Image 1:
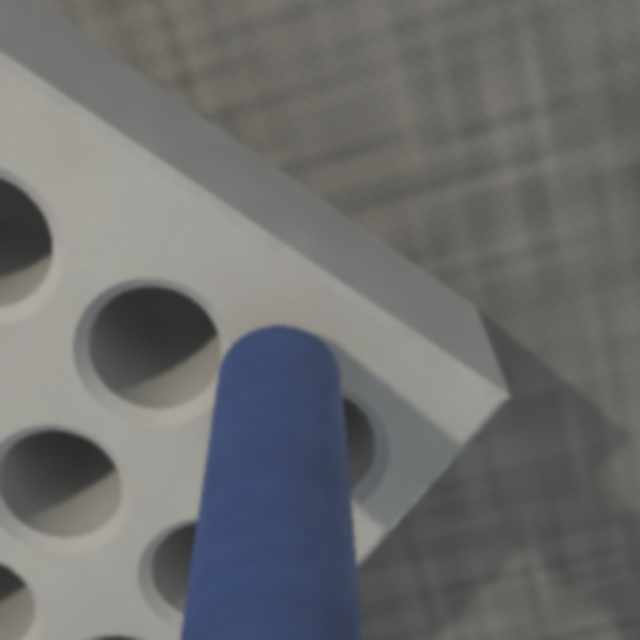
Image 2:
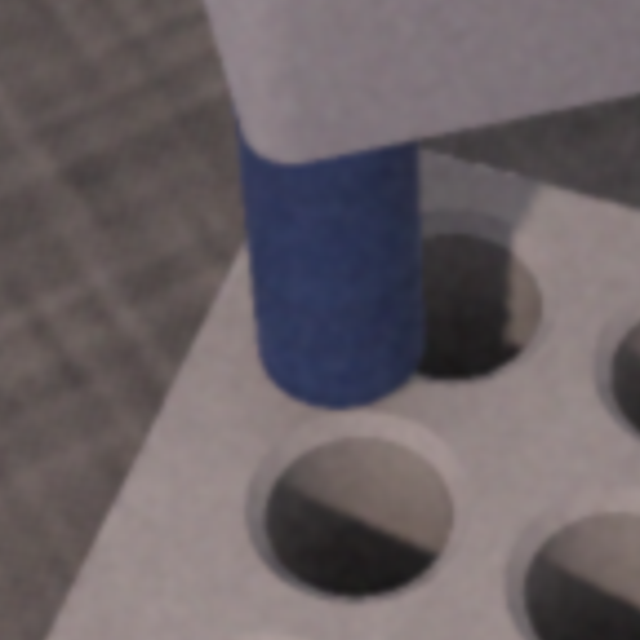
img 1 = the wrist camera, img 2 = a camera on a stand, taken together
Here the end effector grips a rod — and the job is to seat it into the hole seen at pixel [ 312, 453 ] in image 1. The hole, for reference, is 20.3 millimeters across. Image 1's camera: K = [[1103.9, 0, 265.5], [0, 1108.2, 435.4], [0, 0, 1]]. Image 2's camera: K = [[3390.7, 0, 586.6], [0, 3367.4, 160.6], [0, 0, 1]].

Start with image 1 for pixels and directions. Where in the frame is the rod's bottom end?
(279, 382)

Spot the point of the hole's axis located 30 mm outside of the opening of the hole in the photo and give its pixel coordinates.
(315, 563)

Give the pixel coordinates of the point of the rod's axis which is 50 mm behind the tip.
(273, 581)

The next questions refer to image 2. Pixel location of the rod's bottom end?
(340, 340)

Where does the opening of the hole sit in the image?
(452, 295)

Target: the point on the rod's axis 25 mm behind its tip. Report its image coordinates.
(332, 204)

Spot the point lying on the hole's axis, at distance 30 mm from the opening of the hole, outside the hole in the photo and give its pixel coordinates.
(449, 131)

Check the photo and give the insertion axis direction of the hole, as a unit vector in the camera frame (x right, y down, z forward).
[-0.02, 0.61, 0.79]

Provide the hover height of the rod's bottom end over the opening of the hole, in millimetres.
4 mm

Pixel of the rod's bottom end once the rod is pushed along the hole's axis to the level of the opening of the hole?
(341, 358)

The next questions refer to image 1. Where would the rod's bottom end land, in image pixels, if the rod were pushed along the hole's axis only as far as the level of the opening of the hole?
(279, 372)

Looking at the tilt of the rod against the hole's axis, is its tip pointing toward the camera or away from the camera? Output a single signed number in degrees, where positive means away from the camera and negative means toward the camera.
0

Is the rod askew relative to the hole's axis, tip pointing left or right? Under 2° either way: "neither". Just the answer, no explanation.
neither

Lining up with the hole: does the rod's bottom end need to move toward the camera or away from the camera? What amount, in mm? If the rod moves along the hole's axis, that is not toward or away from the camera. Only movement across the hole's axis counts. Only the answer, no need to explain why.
away, 14 mm
